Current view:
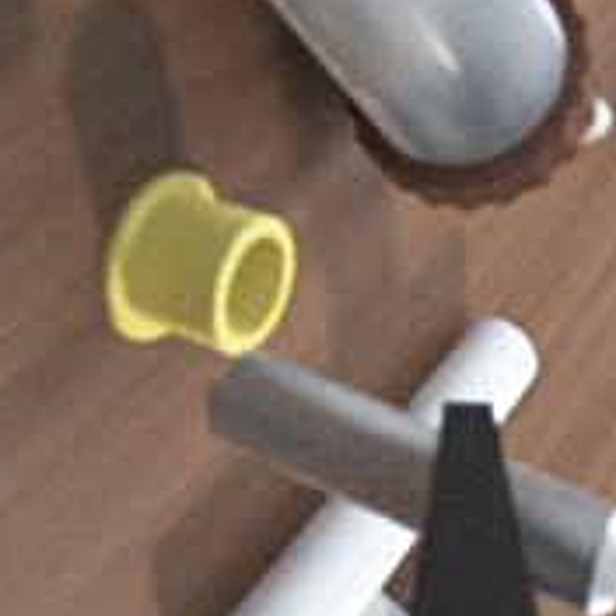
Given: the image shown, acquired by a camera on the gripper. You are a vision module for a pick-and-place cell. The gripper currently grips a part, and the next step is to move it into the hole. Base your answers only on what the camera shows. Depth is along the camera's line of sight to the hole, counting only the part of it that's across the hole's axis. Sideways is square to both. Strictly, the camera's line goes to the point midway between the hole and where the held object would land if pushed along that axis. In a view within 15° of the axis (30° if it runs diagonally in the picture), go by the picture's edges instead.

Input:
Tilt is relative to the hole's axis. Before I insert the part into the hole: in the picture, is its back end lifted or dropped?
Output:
Dropped
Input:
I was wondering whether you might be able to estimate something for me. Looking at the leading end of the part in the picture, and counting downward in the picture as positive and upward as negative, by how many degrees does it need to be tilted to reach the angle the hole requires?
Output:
+2.6°
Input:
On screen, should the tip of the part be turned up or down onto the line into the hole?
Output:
down
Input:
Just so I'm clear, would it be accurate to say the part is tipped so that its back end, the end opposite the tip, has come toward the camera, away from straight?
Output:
No
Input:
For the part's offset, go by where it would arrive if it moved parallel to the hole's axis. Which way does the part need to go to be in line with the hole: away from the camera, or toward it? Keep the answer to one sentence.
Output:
It needs to go away from the camera.
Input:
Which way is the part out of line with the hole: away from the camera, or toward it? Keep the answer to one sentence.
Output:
It is out of line toward the camera.
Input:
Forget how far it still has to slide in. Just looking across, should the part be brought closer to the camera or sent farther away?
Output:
farther away
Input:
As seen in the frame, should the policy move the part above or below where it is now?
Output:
Above
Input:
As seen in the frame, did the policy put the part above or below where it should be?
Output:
Below
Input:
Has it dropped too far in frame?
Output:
Yes
